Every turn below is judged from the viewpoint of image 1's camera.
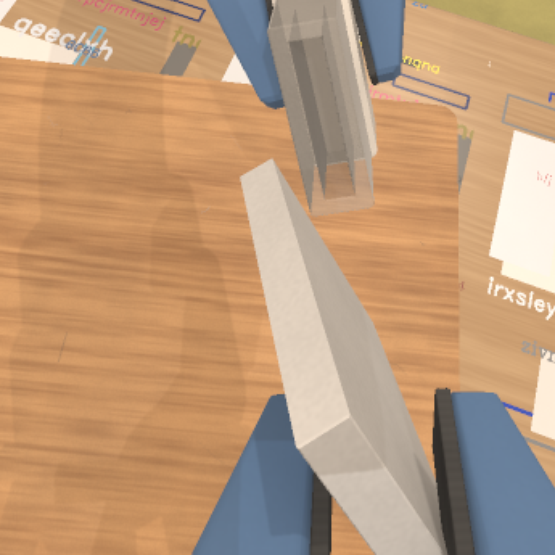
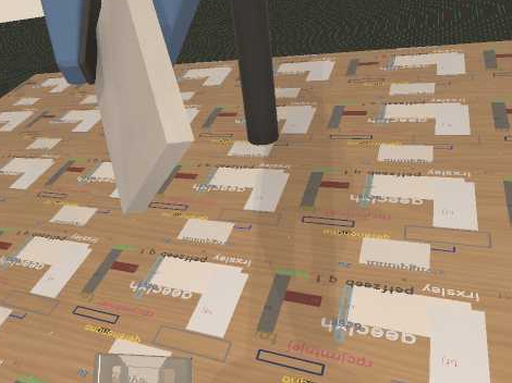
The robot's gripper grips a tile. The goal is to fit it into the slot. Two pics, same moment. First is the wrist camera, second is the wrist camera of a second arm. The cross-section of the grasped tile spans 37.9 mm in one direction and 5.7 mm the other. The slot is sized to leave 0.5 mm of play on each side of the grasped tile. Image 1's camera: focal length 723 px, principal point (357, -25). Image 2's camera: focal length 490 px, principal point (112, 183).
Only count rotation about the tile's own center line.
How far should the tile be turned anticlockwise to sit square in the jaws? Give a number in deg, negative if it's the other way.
-26
